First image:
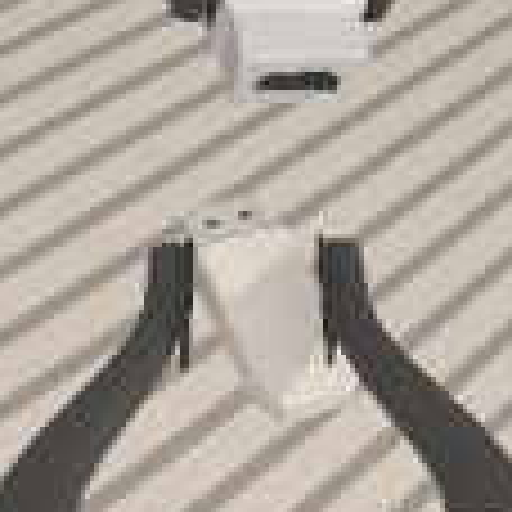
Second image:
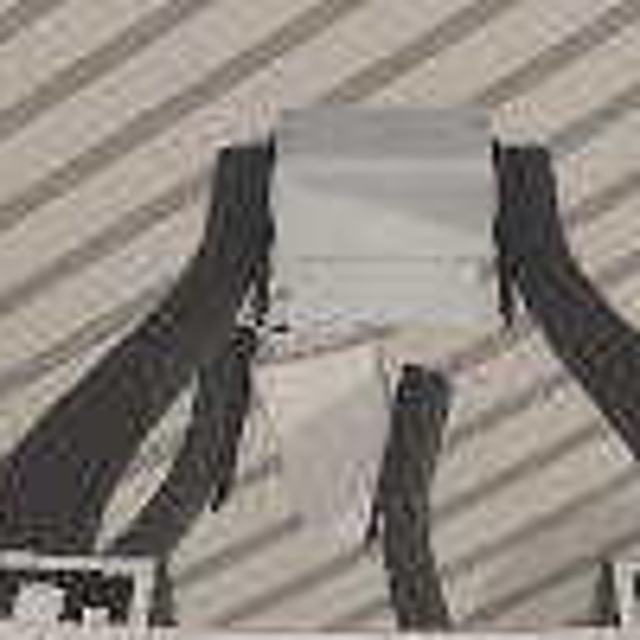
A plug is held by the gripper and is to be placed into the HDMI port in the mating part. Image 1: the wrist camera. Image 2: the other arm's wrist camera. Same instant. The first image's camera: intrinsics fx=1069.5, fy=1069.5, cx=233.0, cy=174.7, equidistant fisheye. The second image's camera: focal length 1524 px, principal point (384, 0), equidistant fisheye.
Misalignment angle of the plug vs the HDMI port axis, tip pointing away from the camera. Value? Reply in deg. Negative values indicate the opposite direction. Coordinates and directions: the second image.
8
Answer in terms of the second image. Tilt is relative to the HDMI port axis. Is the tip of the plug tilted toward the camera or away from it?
away
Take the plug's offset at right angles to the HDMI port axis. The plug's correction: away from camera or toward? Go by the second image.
Toward the camera.
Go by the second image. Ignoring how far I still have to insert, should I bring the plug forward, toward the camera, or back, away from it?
I should bring it forward.
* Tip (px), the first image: (217, 208)
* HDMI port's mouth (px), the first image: (299, 81)
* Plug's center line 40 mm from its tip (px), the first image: (314, 397)
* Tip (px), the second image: (293, 291)
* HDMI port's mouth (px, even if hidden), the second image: (383, 296)
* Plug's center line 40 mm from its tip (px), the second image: (365, 511)
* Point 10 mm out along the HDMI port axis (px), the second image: (383, 358)
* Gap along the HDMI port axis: 13 mm
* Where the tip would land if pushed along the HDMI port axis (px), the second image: (291, 213)
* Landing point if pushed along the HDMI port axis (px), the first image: (208, 146)
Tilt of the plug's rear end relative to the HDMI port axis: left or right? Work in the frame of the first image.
Right
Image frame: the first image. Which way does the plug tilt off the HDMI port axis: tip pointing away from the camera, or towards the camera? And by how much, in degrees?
Away, 3 degrees
